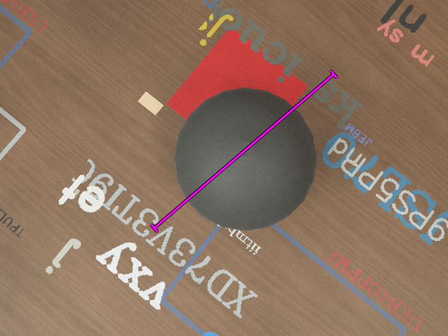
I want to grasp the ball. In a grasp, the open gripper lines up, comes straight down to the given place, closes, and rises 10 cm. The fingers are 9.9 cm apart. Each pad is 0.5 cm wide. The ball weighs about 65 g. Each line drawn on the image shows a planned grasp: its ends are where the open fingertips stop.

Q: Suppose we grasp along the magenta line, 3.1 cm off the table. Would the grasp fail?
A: No.
